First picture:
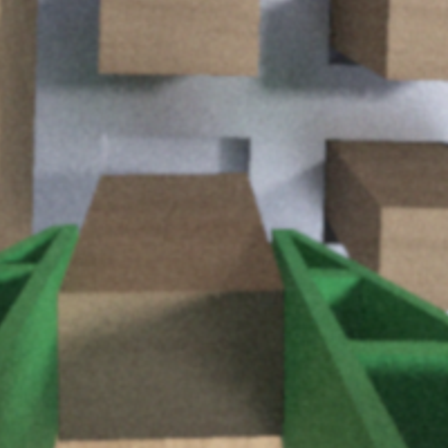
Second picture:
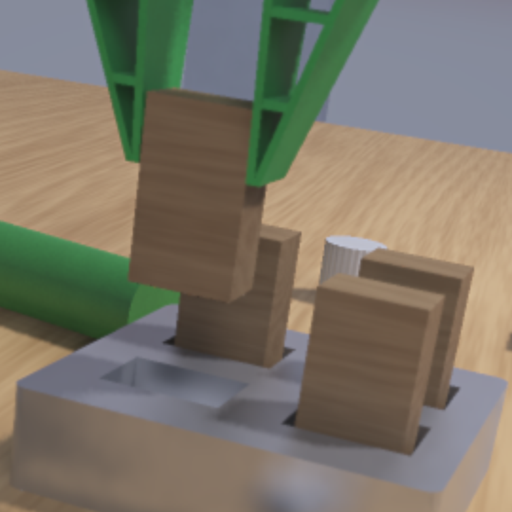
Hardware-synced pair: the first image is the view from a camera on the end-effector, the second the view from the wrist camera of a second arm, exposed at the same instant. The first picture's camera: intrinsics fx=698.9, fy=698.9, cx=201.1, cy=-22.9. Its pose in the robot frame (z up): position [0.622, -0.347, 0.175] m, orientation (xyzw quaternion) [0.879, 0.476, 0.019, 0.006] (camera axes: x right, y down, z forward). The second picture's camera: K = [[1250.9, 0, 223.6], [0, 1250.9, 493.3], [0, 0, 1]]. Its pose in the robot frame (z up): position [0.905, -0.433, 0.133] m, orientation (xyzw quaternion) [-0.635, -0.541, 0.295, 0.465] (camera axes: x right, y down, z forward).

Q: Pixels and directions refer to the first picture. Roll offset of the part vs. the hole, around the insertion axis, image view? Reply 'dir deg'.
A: ccw 2
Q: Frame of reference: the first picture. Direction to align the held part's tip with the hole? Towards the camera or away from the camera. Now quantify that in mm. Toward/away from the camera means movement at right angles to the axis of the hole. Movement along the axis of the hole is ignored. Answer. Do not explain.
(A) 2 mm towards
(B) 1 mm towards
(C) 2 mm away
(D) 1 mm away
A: C
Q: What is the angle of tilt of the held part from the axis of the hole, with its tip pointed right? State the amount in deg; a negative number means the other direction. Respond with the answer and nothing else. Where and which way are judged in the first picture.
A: 0
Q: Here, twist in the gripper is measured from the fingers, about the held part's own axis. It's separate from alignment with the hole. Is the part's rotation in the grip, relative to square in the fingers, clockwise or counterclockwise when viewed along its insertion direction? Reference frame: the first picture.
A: Counterclockwise
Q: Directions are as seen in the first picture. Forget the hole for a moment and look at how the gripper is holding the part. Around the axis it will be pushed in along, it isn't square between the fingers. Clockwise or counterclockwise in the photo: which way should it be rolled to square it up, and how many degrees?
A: clockwise, 2 degrees
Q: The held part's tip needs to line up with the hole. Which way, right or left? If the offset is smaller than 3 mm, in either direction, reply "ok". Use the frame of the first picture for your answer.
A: ok
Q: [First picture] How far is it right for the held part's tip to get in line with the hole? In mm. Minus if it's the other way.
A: 0
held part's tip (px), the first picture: (174, 221)
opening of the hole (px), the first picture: (175, 189)
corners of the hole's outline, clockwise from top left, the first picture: (102, 134), (251, 137), (247, 243), (99, 240)
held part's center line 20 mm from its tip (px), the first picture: (173, 282)
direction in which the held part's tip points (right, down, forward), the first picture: [-0.03, -0.03, 1.00]
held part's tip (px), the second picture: (190, 285)
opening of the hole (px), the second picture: (175, 381)
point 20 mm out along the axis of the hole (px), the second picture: (186, 290)
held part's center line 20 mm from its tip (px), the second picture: (202, 188)
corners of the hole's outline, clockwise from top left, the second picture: (98, 378), (137, 356), (249, 384), (217, 408)
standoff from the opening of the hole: 21 mm
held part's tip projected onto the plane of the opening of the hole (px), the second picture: (179, 379)
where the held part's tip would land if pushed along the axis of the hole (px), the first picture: (176, 178)
